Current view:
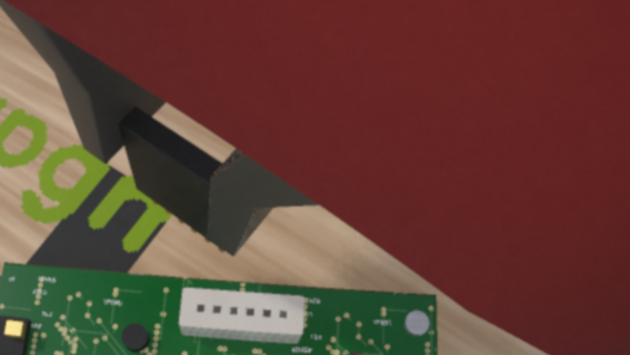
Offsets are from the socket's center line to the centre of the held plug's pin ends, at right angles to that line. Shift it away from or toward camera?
Toward

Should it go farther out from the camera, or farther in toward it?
Farther in toward the camera, 16.4 mm.

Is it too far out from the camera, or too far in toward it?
Too far out from the camera, 16.4 mm.

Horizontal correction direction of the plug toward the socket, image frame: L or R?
R

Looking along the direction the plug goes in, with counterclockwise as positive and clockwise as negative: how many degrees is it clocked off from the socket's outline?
-33°

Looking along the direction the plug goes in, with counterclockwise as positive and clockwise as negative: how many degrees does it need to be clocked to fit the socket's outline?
33°
